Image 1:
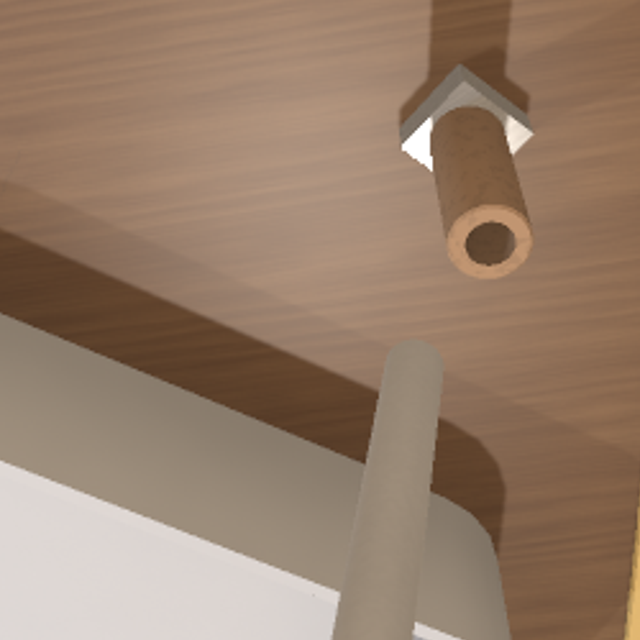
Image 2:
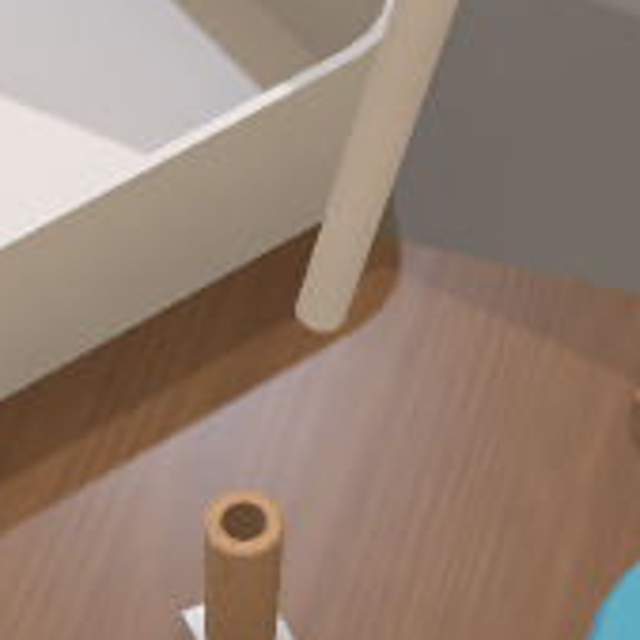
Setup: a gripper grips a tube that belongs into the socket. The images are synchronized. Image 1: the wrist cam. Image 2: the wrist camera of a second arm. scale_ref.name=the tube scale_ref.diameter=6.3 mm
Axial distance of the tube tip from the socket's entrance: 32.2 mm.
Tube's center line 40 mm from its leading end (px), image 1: [380, 588]
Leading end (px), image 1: [414, 365]
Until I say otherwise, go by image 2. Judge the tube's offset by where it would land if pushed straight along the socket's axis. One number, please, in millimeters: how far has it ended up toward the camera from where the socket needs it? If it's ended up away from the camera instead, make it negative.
-10 mm
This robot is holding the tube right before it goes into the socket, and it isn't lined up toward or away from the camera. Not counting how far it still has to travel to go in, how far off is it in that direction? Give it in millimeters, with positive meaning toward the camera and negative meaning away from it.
-10 mm
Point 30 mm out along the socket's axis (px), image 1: [521, 383]
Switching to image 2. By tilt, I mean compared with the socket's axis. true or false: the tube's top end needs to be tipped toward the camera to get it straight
true
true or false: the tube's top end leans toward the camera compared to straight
false
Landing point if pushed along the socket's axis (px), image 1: [396, 217]
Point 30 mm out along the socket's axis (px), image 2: [248, 382]
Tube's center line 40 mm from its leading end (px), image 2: [413, 39]
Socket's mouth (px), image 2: [243, 521]
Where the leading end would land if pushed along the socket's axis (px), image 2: [307, 468]
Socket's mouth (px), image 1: [490, 244]
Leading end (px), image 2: [320, 312]
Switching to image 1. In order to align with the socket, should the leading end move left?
No
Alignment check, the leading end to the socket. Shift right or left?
Right
